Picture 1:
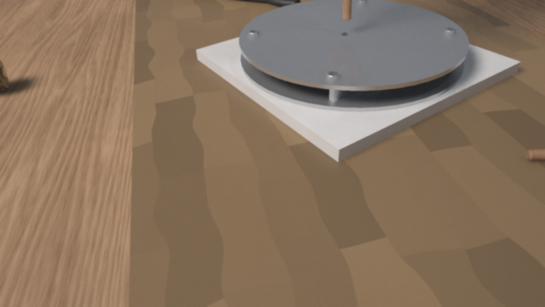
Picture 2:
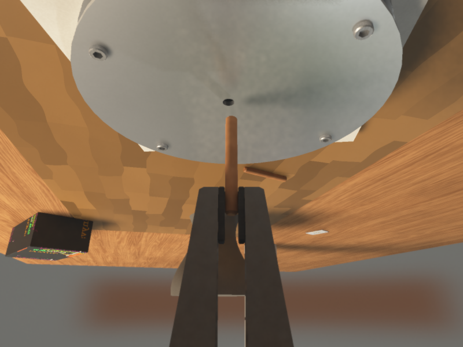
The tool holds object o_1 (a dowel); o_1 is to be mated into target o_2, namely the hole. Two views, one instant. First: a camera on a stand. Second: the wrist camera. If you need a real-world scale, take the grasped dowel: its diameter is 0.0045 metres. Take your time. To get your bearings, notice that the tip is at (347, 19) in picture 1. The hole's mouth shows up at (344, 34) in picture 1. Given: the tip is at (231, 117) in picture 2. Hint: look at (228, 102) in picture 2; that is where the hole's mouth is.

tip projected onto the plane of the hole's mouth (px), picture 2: (231, 101)
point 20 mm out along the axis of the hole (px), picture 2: (228, 146)
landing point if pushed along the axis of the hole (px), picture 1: (346, 33)
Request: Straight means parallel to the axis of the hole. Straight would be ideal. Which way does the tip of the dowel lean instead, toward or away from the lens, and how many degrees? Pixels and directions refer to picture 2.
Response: Away from the lens, 4°
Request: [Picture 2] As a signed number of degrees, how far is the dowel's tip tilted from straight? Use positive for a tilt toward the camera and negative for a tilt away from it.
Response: -4°
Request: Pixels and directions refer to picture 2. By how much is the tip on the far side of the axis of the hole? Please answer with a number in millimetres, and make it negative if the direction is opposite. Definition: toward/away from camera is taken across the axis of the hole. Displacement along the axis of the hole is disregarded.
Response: 0
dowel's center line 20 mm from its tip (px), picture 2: (231, 163)
